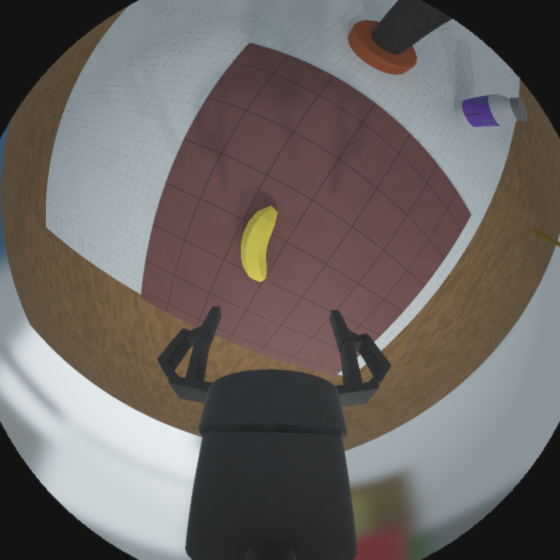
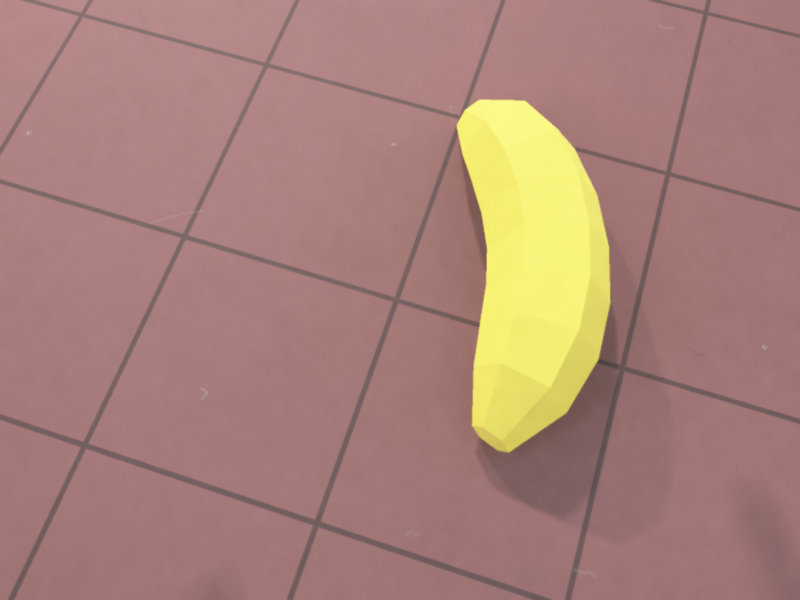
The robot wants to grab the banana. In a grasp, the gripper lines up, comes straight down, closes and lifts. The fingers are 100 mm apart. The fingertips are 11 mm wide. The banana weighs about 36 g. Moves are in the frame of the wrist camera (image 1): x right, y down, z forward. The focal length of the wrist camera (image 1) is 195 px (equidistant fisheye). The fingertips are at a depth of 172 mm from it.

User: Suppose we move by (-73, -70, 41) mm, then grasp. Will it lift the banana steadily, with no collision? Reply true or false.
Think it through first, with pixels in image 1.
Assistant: Open fingertips: (175, 246) and (255, 245)
Their height above the table: 14 mm
Way in: a finger hits the banana at (254, 250).
Answer: false

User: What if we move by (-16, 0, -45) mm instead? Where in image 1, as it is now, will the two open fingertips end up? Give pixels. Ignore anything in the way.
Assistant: (182, 320) and (324, 326)

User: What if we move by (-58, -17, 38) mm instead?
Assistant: (184, 289) and (268, 293)

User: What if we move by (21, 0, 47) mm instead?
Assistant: (250, 305) and (337, 307)

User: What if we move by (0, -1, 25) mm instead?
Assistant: (227, 307) and (324, 309)
